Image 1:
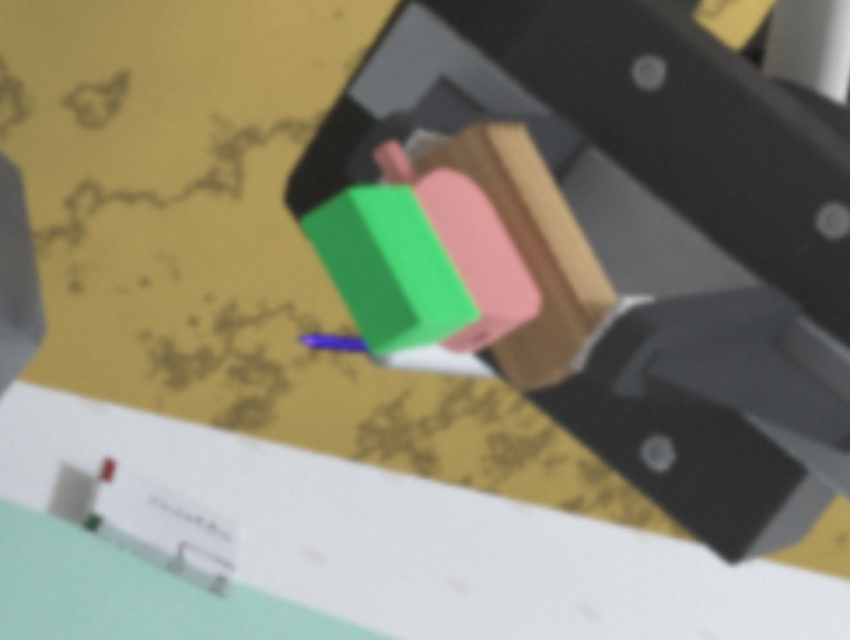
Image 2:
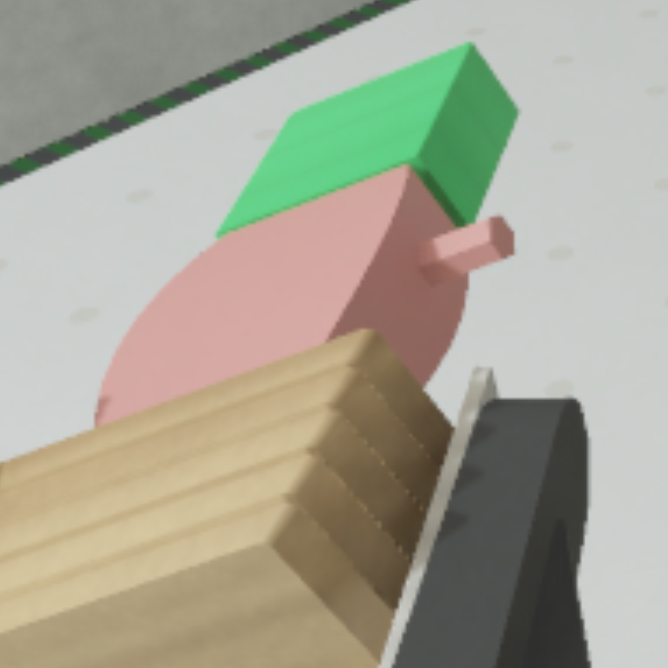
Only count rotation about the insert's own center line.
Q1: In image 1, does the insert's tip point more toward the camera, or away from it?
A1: Toward
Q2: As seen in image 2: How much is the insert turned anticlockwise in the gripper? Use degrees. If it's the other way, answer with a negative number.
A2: 23
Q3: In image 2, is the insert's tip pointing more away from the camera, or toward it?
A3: Away
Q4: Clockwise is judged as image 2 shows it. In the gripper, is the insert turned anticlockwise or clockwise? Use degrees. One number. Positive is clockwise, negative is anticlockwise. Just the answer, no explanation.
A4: -23
